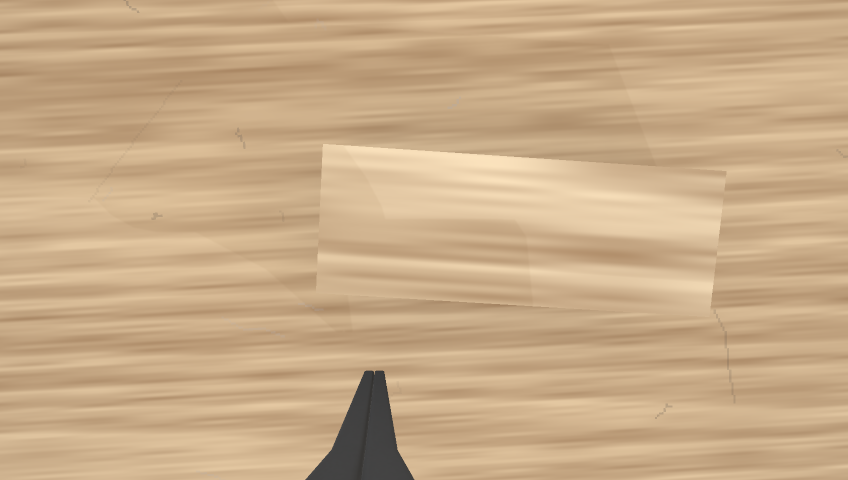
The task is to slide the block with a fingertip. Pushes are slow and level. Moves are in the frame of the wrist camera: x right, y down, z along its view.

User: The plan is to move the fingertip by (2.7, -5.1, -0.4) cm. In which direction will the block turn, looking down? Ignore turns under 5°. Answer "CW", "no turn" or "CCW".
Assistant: CW
